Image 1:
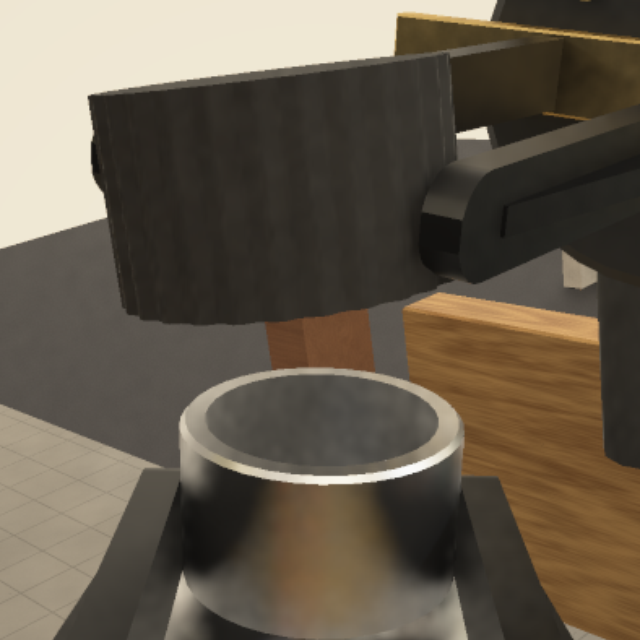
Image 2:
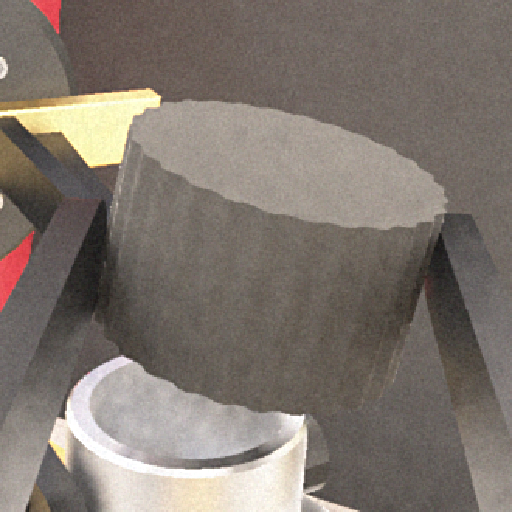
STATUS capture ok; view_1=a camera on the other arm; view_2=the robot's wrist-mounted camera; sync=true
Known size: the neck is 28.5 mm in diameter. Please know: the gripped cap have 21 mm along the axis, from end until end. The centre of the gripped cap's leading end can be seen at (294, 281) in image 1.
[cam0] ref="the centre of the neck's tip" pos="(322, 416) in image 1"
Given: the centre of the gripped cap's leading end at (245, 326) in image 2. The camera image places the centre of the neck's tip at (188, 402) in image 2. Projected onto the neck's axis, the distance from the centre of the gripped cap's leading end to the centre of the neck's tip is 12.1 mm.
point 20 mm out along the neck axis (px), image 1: (326, 220)
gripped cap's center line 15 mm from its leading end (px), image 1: (275, 131)
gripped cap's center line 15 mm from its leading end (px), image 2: (277, 204)
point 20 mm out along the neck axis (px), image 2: (198, 245)
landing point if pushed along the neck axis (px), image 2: (238, 421)
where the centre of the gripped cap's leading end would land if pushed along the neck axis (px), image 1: (292, 392)

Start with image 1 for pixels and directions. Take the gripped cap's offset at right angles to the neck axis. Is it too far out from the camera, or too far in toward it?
Too far out from the camera, 6 mm.

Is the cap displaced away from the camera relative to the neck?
Yes

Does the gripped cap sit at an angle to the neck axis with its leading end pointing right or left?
right

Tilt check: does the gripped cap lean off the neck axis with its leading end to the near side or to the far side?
near side
